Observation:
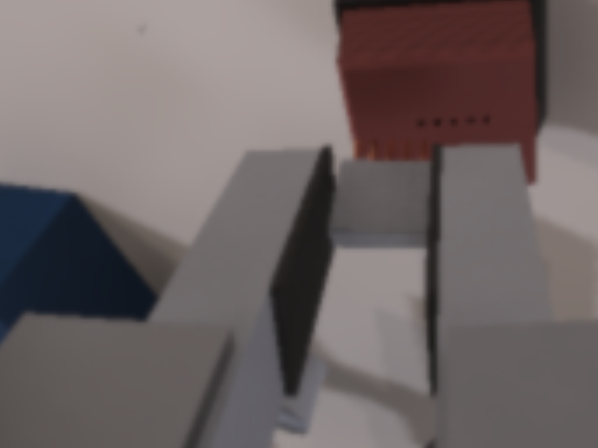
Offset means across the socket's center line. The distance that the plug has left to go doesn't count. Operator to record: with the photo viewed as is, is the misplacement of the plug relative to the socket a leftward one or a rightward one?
Leftward
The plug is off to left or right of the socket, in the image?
Left
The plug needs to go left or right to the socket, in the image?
Right
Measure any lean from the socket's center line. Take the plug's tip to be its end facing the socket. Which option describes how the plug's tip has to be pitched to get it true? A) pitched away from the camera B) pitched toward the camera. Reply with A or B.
B
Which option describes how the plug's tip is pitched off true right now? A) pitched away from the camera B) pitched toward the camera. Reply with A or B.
A
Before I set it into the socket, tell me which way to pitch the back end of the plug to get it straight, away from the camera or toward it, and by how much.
Away from the camera by 5°
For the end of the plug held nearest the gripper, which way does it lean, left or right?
left
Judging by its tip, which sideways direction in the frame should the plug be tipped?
Left
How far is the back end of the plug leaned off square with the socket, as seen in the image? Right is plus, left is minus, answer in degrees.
-3°
